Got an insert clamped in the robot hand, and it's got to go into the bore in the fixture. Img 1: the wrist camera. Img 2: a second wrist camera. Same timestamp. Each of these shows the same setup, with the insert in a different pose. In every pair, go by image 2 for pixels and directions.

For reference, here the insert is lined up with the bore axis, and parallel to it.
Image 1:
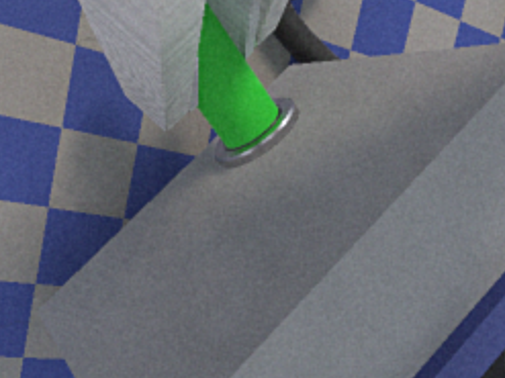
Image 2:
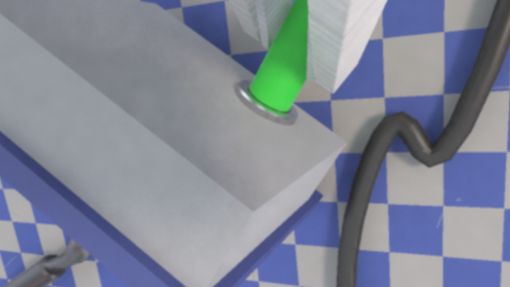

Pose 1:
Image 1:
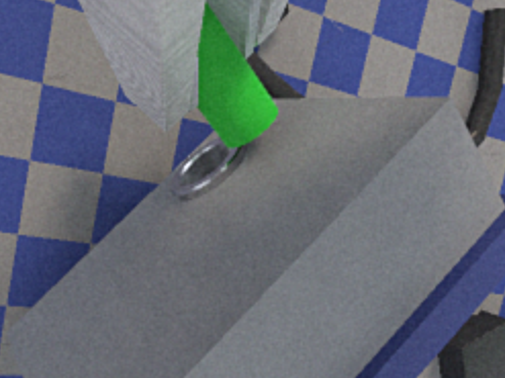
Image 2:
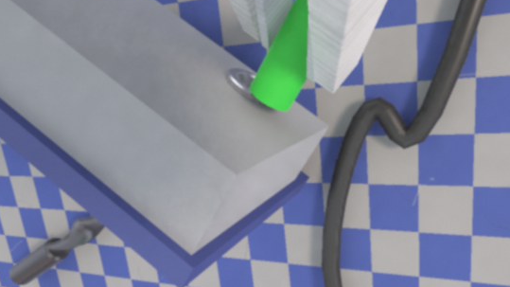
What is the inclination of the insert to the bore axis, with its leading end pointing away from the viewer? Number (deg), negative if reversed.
0
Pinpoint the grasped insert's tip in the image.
[269, 98]
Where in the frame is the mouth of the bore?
[256, 84]
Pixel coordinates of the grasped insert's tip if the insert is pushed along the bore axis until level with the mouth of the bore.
[265, 105]

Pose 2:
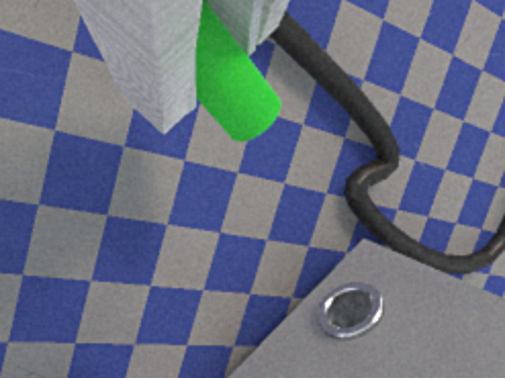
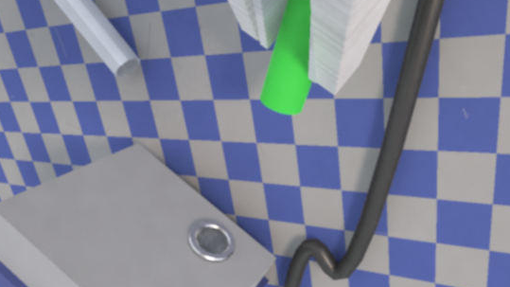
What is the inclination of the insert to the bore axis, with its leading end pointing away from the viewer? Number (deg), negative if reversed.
-2
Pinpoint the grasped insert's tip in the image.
[281, 103]
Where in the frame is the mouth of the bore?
[213, 239]
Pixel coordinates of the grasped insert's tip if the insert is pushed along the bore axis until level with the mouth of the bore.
[203, 247]

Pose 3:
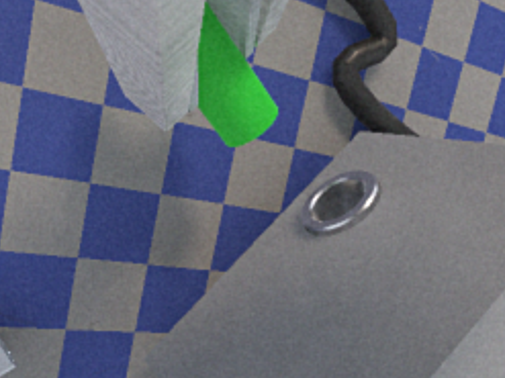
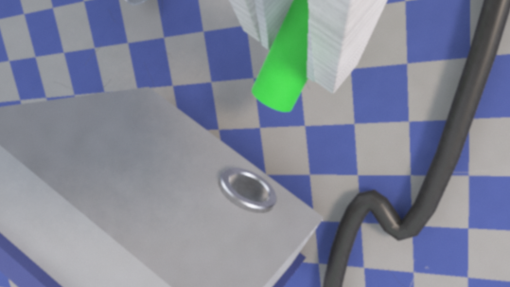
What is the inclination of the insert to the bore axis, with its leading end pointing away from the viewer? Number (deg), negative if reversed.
1
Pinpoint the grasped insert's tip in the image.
[271, 99]
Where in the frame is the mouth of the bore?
[250, 186]
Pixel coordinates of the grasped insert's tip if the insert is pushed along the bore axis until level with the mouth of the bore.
[232, 174]

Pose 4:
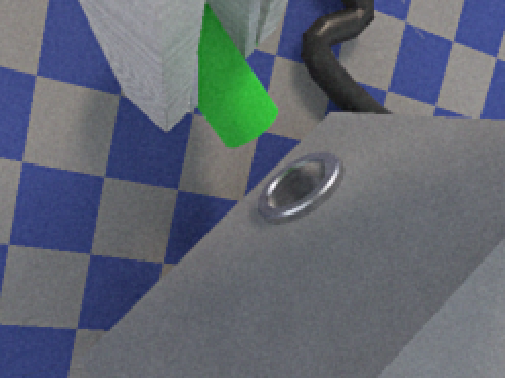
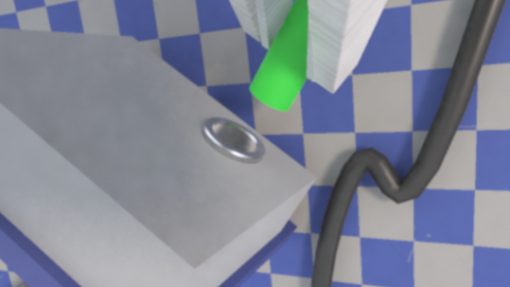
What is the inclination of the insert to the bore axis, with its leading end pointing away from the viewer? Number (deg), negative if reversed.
0
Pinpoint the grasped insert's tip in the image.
[269, 98]
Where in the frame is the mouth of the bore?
[236, 136]
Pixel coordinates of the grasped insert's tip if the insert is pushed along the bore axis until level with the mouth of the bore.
[248, 135]
